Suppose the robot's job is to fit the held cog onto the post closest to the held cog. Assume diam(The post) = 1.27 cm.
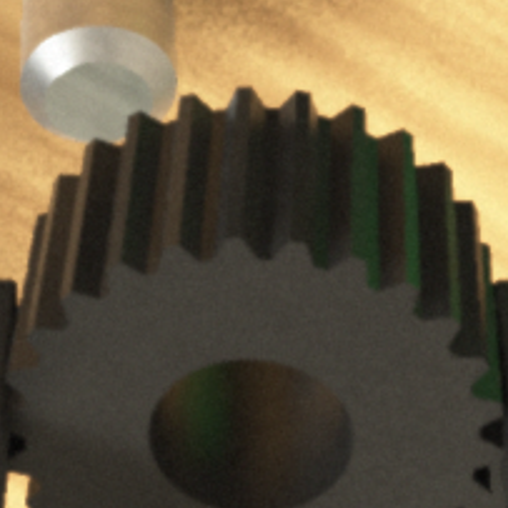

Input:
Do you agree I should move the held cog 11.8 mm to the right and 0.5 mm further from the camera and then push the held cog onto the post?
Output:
No. That move goes the wrong way. Swing the held cog's tail end 5 degrees to the right and 7 degrees further from the camera, pivoting on its leading end. Shift the held cog 11.8 mm to the left and 0.5 mm further from the camera. Then push it straight on.
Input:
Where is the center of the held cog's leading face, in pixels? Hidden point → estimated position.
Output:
(260, 278)
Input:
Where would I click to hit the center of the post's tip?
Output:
(98, 102)
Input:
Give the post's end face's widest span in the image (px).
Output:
108 px
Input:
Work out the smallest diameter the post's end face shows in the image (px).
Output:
81 px
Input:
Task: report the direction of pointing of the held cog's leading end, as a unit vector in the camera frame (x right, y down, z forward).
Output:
[0.04, -0.55, 0.84]
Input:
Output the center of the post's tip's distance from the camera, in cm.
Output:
19.5 cm
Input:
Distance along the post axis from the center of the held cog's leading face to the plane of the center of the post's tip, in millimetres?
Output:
20.7 mm
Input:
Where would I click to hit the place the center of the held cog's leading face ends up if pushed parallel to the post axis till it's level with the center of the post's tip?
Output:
(246, 92)
